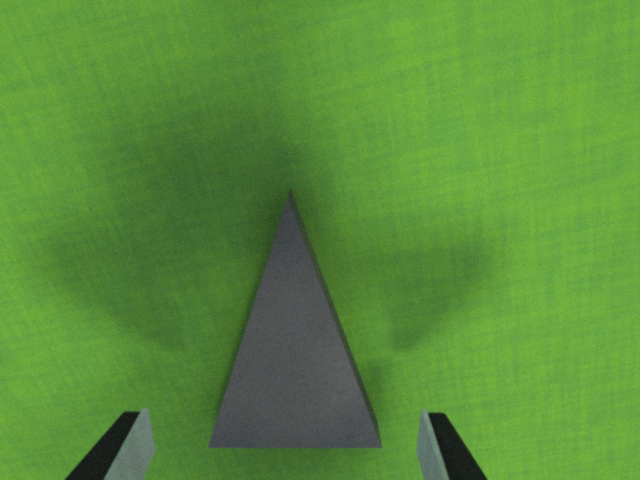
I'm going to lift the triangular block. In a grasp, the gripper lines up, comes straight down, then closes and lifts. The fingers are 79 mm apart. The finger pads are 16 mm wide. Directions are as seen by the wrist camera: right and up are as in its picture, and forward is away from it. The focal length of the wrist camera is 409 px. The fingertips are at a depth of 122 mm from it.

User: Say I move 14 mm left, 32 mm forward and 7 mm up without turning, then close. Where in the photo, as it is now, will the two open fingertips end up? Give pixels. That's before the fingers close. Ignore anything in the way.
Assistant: (150, 370) and (361, 370)

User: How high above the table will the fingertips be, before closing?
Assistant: 6 mm

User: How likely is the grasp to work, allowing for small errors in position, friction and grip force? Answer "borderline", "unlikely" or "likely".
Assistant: borderline

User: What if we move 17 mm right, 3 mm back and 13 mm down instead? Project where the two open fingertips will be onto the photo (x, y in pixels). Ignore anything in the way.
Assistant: (206, 477) and (480, 478)

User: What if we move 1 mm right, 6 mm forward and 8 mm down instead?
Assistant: (165, 446) and (418, 447)
